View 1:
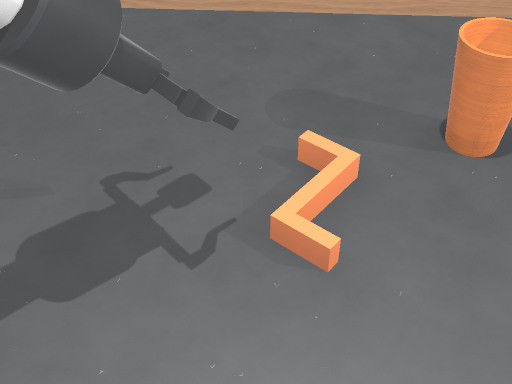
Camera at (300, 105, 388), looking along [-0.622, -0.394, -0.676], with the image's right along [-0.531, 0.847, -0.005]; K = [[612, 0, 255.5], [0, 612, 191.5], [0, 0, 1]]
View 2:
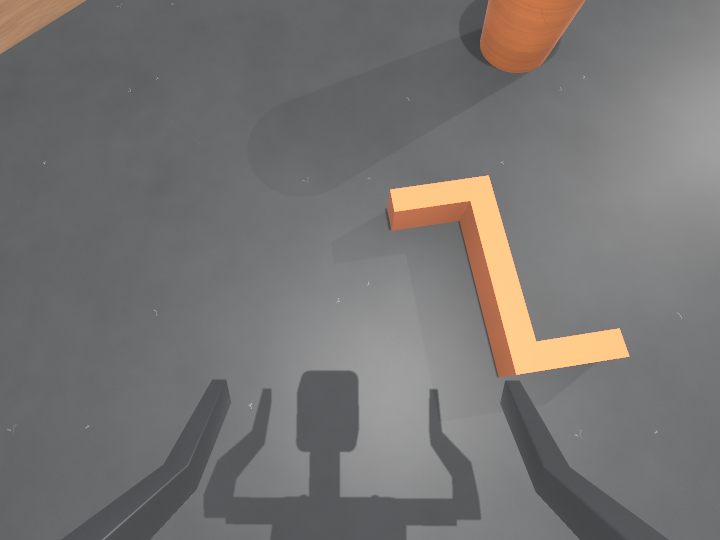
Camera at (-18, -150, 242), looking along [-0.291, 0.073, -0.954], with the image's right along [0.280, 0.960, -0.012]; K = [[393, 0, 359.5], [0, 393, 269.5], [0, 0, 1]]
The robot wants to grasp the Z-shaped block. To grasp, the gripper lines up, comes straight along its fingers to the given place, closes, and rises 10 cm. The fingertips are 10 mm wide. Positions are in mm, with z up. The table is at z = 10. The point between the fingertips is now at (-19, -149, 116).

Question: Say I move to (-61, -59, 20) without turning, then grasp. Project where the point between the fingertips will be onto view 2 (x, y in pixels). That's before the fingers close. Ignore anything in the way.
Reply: (491, 274)

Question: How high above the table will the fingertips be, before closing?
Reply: 10 mm

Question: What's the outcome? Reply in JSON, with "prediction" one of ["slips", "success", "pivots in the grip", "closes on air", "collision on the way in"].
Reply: {"prediction": "success"}

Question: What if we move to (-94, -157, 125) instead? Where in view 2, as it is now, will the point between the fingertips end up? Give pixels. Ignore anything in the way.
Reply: (279, 174)

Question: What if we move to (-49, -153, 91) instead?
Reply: (333, 315)

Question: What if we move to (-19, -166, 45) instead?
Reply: (332, 402)

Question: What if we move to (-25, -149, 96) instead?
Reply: (360, 375)

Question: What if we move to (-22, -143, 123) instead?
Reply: (384, 374)

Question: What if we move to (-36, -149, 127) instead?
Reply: (348, 333)
